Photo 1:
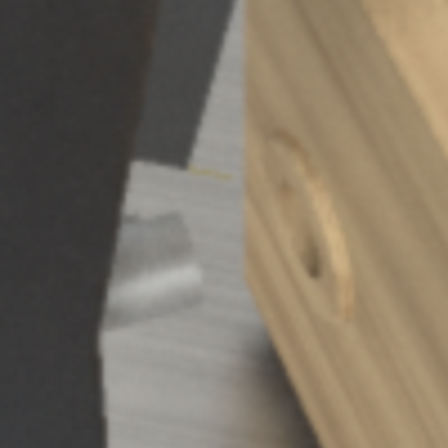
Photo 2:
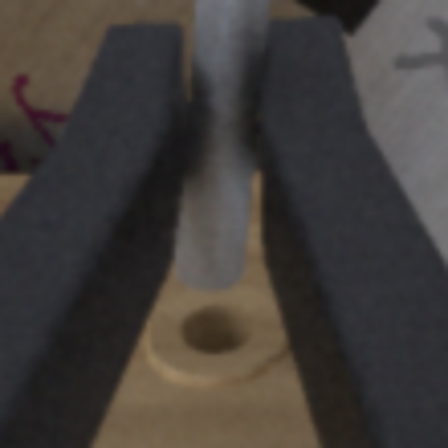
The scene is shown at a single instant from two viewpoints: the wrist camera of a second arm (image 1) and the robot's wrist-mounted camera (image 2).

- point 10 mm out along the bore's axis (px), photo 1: (180, 272)

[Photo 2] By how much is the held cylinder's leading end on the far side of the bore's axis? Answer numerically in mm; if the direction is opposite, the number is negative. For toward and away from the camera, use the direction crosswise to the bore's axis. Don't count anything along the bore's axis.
-2.7
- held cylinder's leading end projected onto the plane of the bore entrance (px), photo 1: (303, 218)
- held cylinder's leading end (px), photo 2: (209, 269)
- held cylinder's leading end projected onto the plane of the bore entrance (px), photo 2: (210, 345)
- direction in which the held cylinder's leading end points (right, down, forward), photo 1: [0.95, -0.26, 0.19]
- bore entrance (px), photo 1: (299, 230)
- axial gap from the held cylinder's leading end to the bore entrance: 9.4 mm
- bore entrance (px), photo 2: (218, 328)
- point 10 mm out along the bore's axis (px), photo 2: (217, 248)

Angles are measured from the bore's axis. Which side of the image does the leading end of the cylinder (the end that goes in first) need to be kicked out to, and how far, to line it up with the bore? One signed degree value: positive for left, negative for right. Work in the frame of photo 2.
-5°
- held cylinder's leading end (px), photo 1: (189, 258)
